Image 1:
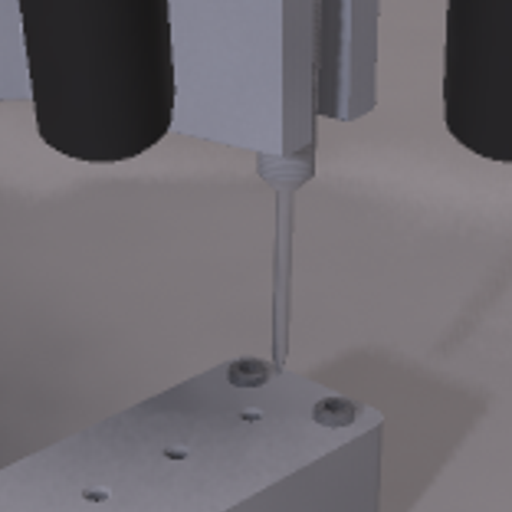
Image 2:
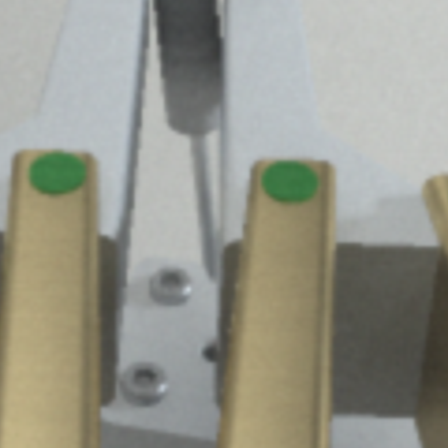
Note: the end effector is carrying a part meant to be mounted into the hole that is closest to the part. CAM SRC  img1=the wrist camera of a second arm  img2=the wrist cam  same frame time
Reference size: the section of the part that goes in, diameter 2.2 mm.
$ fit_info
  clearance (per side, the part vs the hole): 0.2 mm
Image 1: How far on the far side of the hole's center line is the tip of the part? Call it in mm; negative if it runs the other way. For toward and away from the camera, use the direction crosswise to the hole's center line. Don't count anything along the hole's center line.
-2
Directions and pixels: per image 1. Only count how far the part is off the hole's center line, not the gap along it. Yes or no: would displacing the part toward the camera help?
No
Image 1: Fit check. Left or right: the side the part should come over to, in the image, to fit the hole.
Left
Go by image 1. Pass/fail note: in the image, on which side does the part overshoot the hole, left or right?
Right
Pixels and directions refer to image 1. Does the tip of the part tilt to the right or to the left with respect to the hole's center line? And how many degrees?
1 degree left
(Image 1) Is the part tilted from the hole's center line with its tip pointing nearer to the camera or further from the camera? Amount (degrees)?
7 degrees nearer
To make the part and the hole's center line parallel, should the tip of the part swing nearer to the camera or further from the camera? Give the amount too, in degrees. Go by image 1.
7 degrees further
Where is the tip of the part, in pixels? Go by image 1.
(279,375)
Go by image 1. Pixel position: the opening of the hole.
(251,414)
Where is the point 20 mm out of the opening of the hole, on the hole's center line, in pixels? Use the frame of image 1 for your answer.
(251,273)
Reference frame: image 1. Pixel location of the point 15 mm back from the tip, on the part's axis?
(282,262)
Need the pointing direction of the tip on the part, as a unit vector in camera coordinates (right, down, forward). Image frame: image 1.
[-0.05, 0.90, 0.44]
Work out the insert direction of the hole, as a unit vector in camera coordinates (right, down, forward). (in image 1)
[-0.03, 0.84, 0.54]
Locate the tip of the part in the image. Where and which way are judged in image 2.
(213,282)
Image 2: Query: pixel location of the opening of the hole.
(212,350)
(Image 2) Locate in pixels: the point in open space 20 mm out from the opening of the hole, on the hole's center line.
(219,222)
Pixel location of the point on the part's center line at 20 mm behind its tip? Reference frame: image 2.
(200,157)
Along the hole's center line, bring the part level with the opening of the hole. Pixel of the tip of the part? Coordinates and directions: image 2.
(210,323)
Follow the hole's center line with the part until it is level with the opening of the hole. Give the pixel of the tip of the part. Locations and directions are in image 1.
(278,422)
